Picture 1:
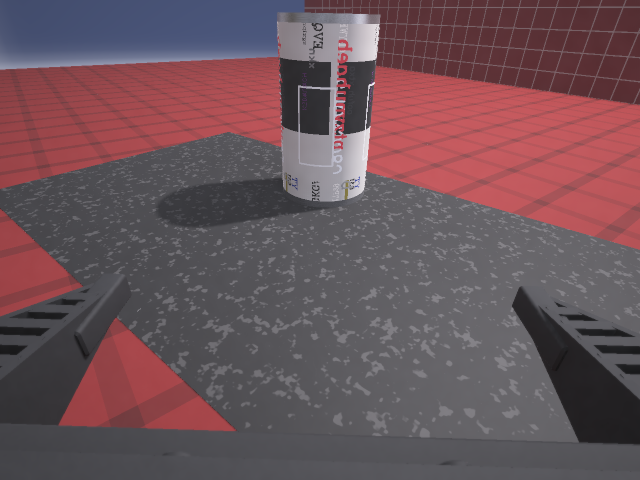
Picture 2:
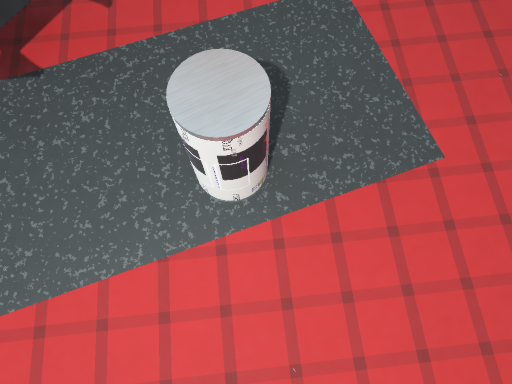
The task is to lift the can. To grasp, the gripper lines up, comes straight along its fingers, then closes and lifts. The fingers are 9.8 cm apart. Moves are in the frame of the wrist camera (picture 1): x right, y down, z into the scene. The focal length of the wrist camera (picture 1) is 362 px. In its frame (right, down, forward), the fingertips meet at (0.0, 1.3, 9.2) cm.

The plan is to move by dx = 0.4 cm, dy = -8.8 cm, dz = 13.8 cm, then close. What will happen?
The fingers miss it, and close on air.

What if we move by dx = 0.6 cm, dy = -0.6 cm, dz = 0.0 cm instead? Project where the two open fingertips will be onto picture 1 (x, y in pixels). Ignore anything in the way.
(152, 262) and (537, 273)

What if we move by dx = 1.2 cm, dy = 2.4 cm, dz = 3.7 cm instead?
(217, 339) and (492, 348)

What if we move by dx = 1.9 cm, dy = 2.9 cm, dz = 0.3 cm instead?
(209, 393) and (583, 405)

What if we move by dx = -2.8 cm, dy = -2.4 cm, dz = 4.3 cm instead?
(115, 206) and (377, 213)

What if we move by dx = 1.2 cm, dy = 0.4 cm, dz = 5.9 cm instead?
(232, 277) and (467, 283)

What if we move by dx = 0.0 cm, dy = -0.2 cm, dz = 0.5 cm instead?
(139, 275) and (504, 285)
